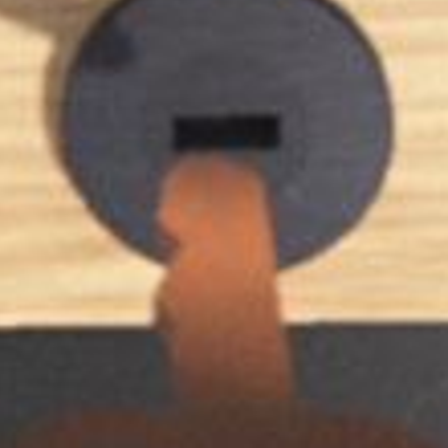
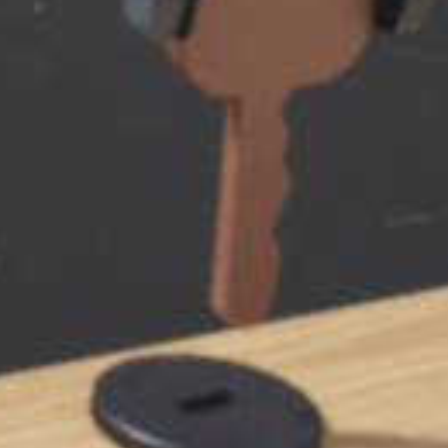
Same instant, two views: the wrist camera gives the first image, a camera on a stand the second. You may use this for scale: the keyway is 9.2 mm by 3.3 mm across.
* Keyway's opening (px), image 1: (226, 132)
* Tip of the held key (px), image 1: (202, 171)
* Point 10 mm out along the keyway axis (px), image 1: (227, 187)
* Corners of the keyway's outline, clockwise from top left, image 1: (170, 116), (280, 113), (281, 149), (172, 151)
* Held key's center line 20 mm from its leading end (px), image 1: (215, 328)
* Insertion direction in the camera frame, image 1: [0.07, -0.27, 0.96]
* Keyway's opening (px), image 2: (208, 402)
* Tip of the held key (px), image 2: (244, 325)
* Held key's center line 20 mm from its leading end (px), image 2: (258, 167)
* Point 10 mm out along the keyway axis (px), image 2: (221, 327)
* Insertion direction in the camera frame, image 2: [-0.11, 0.92, 0.37]
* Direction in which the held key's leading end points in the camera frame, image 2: [-0.04, 0.94, 0.34]
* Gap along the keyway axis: 1.1 cm
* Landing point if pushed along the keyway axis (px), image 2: (230, 406)
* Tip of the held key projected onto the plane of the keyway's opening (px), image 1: (202, 113)

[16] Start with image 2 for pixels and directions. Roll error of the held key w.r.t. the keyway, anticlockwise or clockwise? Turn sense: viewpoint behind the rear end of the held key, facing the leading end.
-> Clockwise

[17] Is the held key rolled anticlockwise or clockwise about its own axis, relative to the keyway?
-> Clockwise

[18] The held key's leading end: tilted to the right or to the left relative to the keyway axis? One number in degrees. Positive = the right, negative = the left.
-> 4.4

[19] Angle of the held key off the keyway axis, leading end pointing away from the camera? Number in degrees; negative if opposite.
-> -0.8

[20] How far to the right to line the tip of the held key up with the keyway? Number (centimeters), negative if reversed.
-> -0.3

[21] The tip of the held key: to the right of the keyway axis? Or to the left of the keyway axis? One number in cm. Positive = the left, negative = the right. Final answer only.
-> -0.3

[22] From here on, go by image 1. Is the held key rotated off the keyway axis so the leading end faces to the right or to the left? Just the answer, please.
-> Left

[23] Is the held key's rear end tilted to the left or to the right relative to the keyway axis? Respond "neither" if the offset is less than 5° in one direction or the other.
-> neither

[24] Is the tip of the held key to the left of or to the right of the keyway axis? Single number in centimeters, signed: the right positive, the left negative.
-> -0.2

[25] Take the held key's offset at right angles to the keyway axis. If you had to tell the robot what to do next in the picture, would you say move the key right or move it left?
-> I'd say move it right.
